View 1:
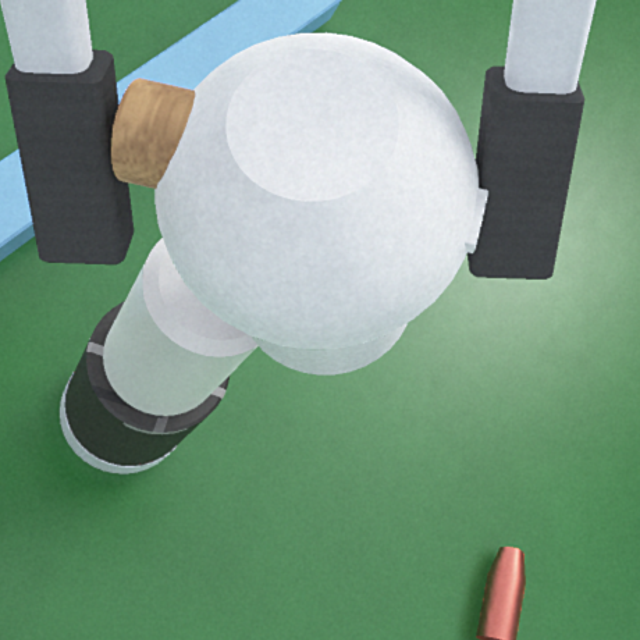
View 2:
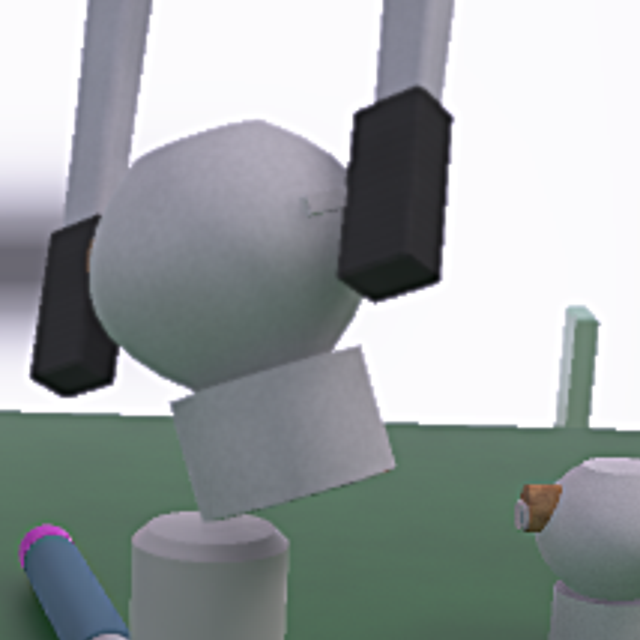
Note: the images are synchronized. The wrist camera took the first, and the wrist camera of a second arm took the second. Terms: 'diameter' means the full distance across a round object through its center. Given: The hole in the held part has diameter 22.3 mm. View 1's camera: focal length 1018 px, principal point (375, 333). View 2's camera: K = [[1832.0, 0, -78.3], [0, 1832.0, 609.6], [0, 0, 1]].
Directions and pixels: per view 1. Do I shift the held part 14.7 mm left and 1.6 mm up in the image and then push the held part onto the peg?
Not yet. Tilt the held part's back end 22° right, pivoting on its bottom. Then make that move, and guide it straight on.
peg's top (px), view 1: (217, 283)
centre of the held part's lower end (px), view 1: (326, 291)
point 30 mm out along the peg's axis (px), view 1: (278, 201)
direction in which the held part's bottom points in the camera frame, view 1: [-0.02, 0.32, 0.95]
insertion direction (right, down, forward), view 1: [-0.38, 0.30, 0.87]
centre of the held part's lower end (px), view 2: (298, 495)
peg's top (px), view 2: (210, 526)
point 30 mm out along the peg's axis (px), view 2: (218, 311)
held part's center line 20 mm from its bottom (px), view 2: (257, 349)
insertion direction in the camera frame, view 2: [0.01, 0.95, 0.31]
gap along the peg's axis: 7.2 mm
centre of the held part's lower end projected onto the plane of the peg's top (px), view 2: (295, 548)
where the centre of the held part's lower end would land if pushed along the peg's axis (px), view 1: (310, 306)
